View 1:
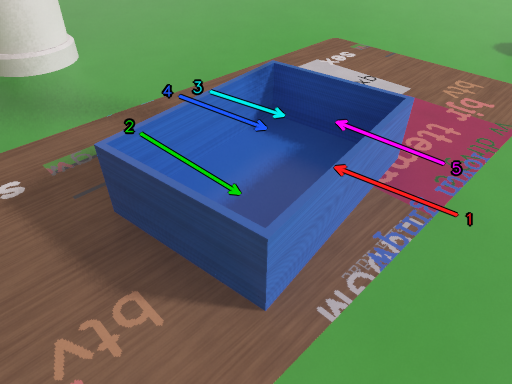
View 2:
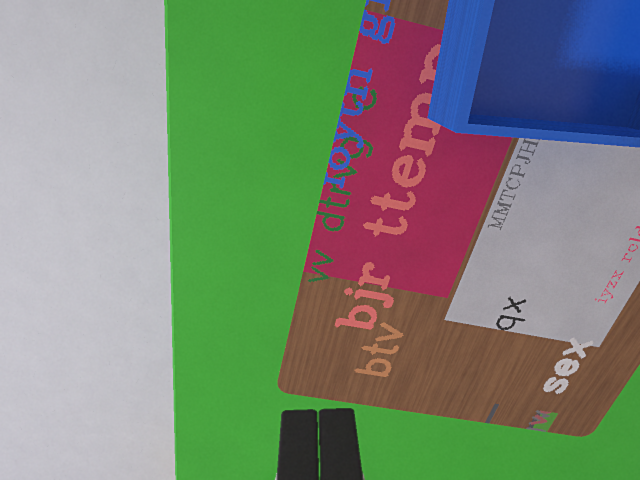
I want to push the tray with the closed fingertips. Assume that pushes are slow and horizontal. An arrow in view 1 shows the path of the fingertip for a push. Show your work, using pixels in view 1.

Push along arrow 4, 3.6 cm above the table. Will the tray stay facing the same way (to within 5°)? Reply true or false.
Center of mass: (269, 161)
Path: (180, 96) to (265, 128)
Looking along the push, its line passes 0.1 cm left of the center of mass.
That leaves almost no lever to turn it.
Answer: true
